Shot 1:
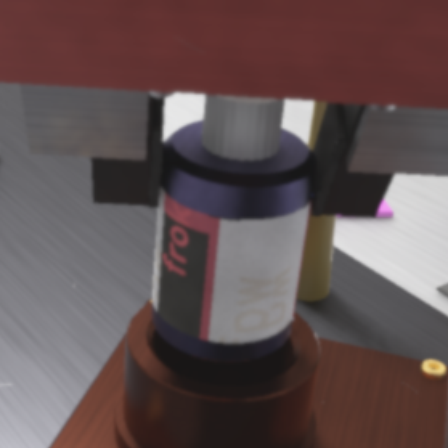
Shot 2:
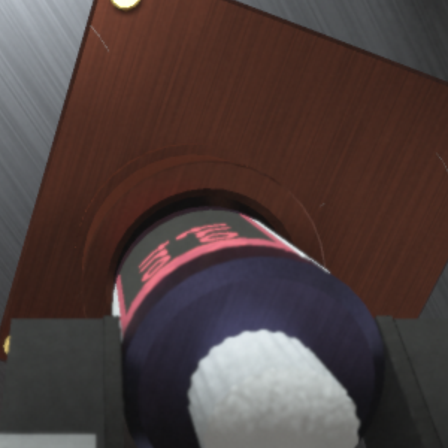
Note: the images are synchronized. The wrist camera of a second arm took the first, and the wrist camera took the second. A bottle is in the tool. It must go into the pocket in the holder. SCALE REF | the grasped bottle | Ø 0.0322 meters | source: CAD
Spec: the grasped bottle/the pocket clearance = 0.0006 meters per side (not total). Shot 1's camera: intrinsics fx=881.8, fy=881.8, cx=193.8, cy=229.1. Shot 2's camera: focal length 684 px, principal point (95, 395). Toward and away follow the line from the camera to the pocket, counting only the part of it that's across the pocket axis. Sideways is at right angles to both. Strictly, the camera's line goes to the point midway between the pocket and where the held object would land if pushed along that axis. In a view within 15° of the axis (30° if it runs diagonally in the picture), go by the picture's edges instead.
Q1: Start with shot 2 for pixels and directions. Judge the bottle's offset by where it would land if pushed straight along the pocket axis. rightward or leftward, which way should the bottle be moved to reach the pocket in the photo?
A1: rightward
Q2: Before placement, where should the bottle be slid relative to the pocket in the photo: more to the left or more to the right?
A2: It should be slid more to the right.
